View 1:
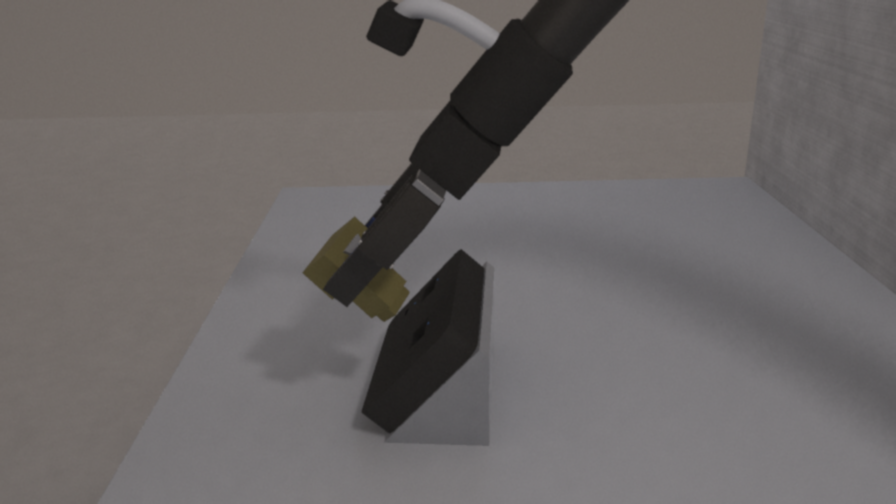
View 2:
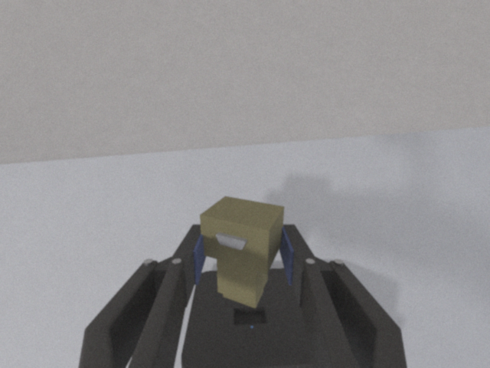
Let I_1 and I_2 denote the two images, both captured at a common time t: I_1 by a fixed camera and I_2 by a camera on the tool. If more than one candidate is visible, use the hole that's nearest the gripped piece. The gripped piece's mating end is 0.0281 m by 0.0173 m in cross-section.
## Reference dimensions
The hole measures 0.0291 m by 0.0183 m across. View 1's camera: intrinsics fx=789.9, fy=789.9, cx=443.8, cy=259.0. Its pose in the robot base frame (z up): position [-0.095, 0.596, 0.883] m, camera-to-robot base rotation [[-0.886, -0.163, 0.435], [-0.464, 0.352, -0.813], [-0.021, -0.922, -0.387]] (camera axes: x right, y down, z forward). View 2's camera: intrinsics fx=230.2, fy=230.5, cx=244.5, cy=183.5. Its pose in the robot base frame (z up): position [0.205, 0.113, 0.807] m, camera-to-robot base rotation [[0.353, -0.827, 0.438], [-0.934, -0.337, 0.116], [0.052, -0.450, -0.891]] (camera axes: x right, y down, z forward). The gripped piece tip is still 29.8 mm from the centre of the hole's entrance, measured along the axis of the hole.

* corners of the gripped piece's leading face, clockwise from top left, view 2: x=233, y=283, x=262, y=292, x=255, y=308, x=224, y=297
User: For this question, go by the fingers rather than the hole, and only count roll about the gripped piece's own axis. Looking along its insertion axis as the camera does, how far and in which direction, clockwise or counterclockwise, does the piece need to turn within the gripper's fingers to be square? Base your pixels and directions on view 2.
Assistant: It needs to turn 24° counterclockwise in the fingers.
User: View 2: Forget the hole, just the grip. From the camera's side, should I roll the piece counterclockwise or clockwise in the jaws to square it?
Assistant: counterclockwise
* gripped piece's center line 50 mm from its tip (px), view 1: x=352, y=266
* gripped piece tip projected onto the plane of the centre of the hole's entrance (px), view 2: x=243, y=324
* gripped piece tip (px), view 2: x=243, y=294
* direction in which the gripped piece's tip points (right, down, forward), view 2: [-0.01, 0.94, 0.33]
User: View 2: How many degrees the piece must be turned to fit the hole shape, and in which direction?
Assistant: 27° counterclockwise
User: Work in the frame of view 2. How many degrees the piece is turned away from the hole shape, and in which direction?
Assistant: 27° clockwise
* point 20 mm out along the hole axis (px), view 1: x=400, y=318
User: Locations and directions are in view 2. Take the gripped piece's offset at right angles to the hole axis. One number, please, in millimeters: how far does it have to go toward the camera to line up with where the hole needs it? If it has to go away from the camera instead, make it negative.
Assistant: -11 mm
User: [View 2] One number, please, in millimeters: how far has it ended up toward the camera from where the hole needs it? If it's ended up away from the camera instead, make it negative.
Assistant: +11 mm
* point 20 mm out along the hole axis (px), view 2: x=250, y=295
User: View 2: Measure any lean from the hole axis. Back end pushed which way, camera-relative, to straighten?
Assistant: Away from the camera.
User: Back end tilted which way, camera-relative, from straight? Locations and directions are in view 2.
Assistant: Toward the camera.
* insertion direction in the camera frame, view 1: [0.76, 0.62, 0.20]
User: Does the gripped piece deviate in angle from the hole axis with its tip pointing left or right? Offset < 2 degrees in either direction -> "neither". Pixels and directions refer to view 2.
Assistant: neither
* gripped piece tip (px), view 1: x=397, y=307
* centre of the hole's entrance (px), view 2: x=250, y=314
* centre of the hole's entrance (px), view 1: x=418, y=333
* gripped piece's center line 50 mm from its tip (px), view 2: x=243, y=241
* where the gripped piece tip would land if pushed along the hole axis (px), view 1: x=425, y=329
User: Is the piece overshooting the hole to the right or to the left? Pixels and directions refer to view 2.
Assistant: left
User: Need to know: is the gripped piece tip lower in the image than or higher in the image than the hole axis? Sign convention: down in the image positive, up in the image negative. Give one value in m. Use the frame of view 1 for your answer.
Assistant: -0.006
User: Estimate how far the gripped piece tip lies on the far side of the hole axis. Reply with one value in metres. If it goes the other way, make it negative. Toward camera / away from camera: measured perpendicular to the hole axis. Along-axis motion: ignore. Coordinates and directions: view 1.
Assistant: -0.011
